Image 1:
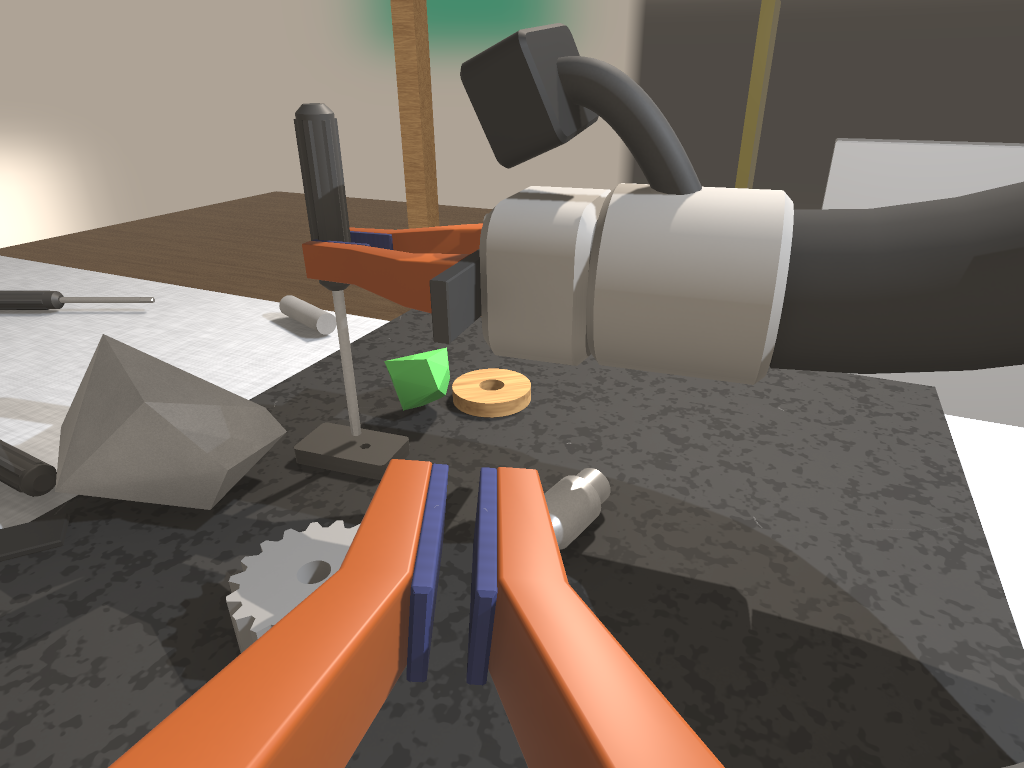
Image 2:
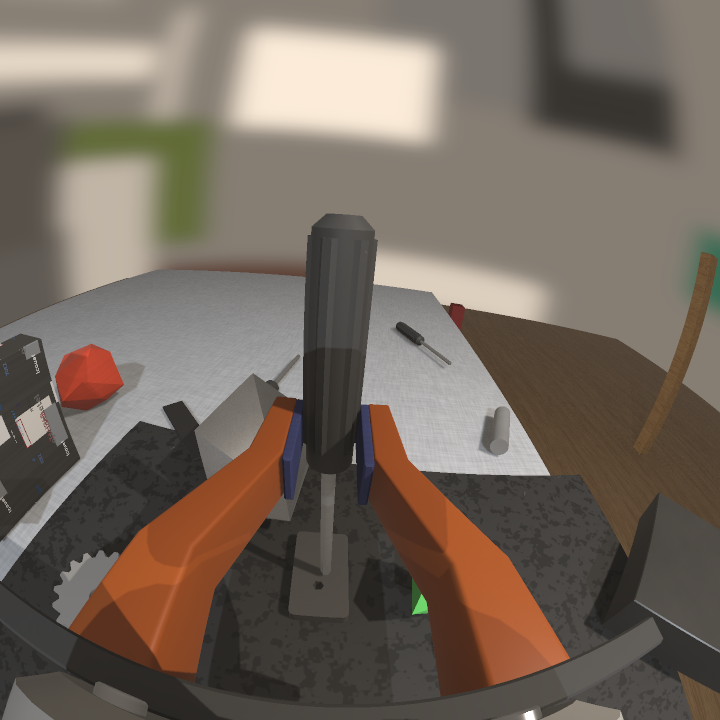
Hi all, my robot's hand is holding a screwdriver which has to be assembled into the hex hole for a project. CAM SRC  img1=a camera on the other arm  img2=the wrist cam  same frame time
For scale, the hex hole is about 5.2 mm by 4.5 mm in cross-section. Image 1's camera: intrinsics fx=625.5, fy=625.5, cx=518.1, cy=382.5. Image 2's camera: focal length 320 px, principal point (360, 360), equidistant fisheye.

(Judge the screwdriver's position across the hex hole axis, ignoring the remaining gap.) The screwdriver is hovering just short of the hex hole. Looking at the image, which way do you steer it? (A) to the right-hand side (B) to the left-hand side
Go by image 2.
B
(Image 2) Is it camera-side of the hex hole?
No.
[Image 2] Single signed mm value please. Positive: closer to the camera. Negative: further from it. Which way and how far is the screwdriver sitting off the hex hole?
-6.1
